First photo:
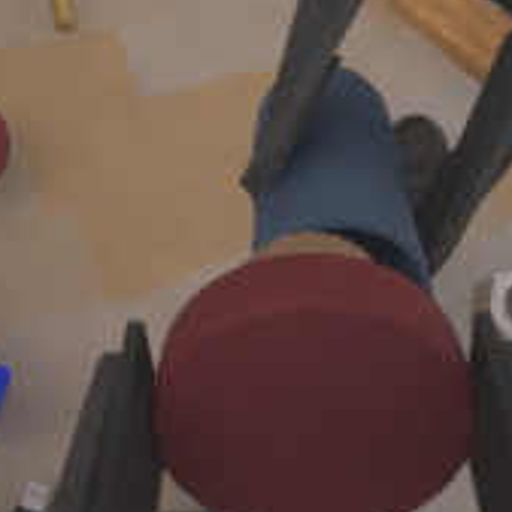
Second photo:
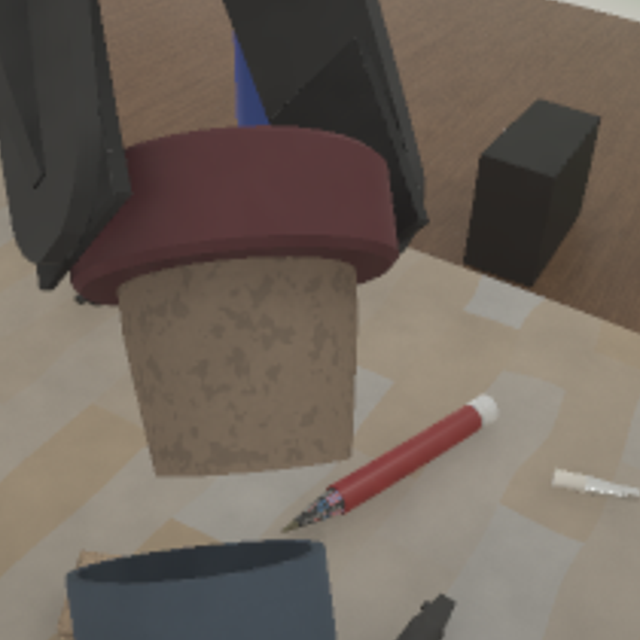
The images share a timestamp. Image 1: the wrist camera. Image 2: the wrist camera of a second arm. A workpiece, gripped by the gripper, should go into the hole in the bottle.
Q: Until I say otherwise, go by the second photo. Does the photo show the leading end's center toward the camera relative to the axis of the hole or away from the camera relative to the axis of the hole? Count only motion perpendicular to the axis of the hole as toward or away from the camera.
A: Toward
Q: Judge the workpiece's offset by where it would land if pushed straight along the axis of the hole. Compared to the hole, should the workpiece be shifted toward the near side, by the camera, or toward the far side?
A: Toward the far side, 3.8 mm.
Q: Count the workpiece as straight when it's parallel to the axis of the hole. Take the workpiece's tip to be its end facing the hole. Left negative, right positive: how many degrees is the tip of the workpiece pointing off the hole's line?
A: -2°
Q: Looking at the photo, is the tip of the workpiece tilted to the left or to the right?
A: To the left.
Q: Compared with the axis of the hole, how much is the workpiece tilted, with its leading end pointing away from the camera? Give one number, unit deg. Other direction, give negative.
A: 2
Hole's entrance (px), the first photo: [340, 300]
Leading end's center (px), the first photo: [310, 297]
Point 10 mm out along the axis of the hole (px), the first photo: [343, 332]
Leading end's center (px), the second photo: [253, 466]
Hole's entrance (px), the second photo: [194, 560]
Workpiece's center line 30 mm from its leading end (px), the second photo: [230, 216]
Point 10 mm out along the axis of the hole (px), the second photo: [184, 479]
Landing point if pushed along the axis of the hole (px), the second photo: [265, 556]
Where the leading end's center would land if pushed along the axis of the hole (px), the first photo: [308, 263]
